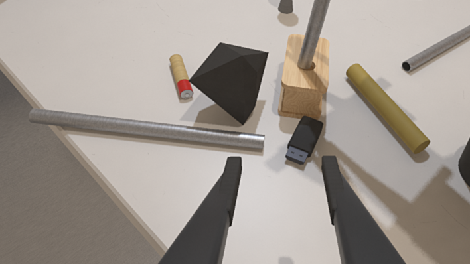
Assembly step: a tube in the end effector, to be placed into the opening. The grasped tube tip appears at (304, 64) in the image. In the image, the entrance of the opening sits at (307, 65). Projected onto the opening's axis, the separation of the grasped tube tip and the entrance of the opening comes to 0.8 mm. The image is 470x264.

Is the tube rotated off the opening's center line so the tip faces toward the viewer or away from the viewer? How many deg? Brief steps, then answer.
Tip at (304, 64)
50 mm back along its center line: (320, 5)
If it were straight, that would be at (314, 8)
The difference has a component of 3.9 px away from the viewer
At about 0.81 px/mm, that's 3.9 / 0.81 = 4.8 mm
Its back end leans asin(4.8 / 50) = 6° that way, so its tip points toward the viewer
=> Toward, 6°
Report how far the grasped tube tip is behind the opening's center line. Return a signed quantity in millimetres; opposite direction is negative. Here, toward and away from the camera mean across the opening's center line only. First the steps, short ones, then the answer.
Tip at (304, 64), opening at (307, 65)
Gap along the axis ≈ 0.8 mm
Pushed straight in, it lands at (303, 65)
Its miss has a component of 1.1 px toward the viewer
Scale that way ≈ 0.86 px/mm
Offset = 1.1 / 0.86 = 1.3 mm
=> -1.3
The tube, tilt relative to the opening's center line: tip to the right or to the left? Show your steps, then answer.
Tip at (304, 64)
50 mm back along its center line: (320, 5)
If it were straight, that would be at (314, 8)
The difference has a component of 6.0 px to the right
At about 1.5 px/mm, that's 6.0 / 1.5 = 4.0 mm
Its back end leans asin(4.0 / 50) = 5° that way, so its tip points to the left
=> Left
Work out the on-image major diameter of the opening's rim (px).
17 px
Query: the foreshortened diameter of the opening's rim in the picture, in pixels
11 px
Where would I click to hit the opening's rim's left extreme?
(298, 63)
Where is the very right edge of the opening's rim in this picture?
(315, 66)
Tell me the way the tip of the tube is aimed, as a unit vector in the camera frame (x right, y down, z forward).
[-0.20, 0.74, 0.64]
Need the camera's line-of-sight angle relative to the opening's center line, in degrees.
49°
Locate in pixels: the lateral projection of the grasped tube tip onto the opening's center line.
(307, 64)
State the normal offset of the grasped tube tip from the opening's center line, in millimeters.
2.6 mm
